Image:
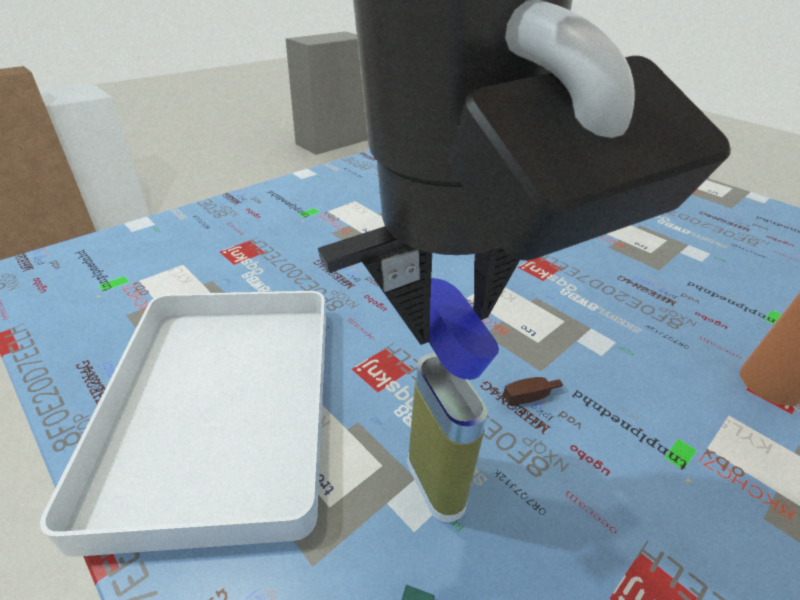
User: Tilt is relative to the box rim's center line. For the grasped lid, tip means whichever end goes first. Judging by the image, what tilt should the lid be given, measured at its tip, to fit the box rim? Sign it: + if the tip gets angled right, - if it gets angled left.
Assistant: 21°
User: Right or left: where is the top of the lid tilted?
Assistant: right
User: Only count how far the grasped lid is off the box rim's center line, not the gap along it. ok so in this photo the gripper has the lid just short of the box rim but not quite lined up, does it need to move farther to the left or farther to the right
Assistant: farther to the right
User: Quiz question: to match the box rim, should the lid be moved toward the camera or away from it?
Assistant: Toward it
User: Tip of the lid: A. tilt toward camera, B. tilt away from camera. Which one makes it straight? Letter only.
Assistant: B
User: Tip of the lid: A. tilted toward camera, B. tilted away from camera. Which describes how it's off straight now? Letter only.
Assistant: A
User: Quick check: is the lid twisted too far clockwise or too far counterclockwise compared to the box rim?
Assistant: counterclockwise
